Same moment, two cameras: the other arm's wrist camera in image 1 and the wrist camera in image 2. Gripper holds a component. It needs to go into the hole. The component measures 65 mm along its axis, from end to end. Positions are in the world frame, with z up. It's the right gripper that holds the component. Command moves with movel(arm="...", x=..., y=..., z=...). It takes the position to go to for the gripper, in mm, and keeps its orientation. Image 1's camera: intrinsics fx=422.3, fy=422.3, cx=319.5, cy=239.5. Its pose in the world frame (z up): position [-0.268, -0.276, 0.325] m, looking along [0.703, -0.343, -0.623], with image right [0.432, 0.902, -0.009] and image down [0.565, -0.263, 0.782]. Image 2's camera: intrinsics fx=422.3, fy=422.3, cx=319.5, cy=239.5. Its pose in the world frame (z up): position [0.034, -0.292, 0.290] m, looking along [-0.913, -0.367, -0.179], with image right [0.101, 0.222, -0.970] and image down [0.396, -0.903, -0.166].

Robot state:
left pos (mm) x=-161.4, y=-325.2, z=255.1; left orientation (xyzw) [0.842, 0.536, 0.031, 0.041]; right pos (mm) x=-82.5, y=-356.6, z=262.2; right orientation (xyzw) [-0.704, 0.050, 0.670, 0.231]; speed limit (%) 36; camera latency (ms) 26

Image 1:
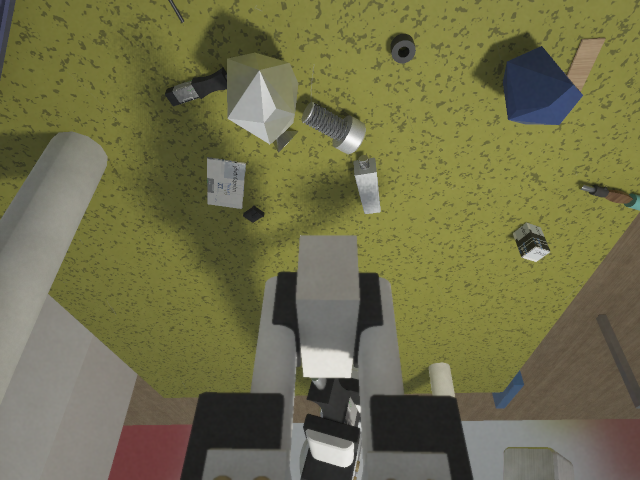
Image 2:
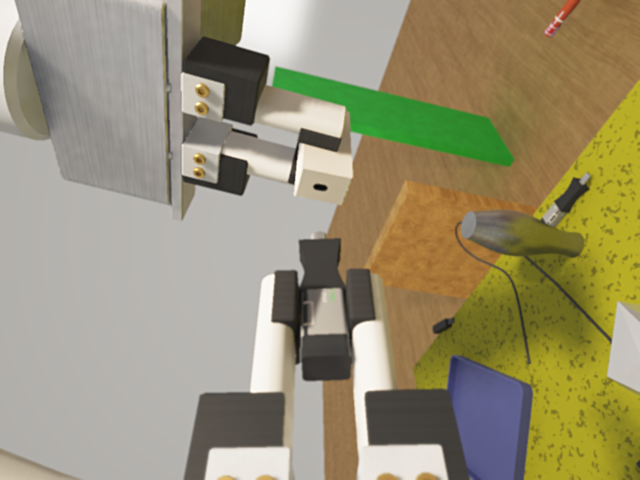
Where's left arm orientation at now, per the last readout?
[0.842, 0.536, 0.031, 0.041]

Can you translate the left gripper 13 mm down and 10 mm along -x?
movel(arm="left", x=-171.4, y=-325.2, z=242.1)
